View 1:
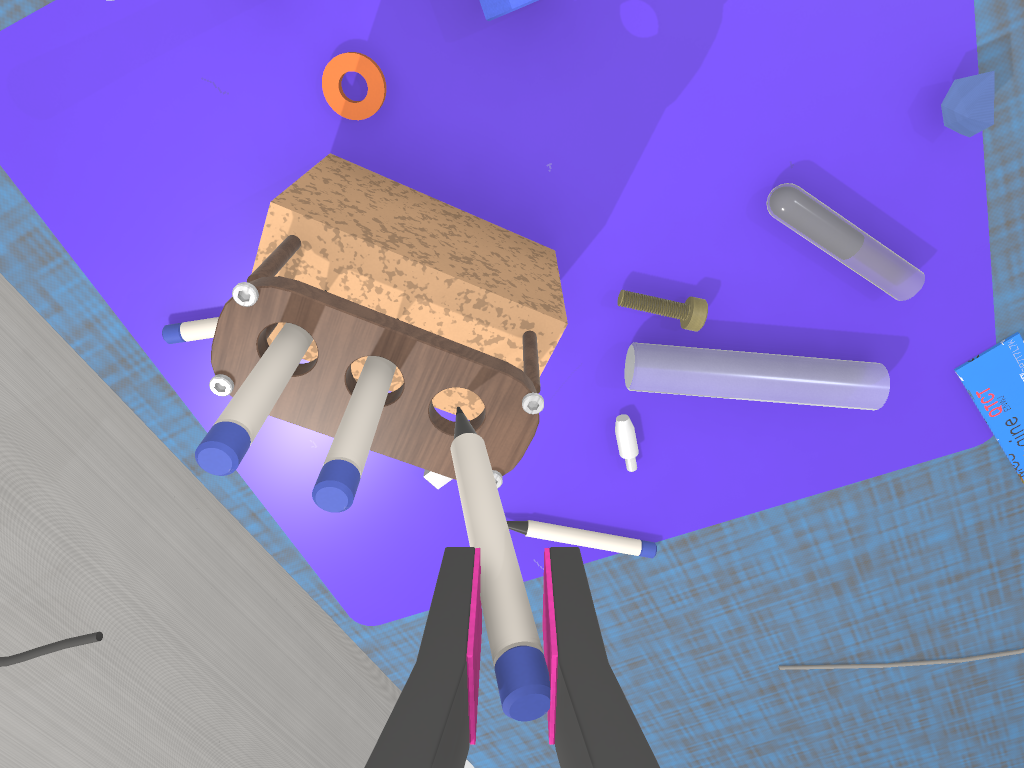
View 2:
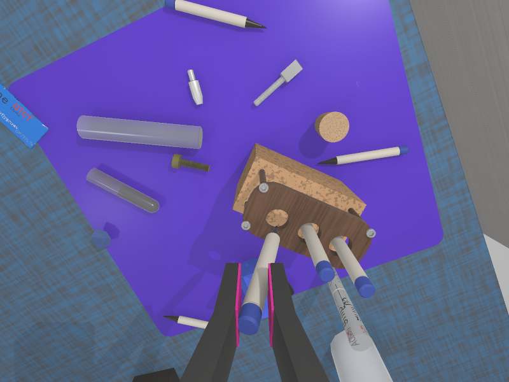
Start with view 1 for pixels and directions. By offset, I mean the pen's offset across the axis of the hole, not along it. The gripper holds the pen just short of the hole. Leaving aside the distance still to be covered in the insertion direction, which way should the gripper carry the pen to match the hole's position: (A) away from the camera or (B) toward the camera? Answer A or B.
A
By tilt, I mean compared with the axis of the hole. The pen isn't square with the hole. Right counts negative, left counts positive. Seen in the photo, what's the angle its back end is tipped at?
-11°
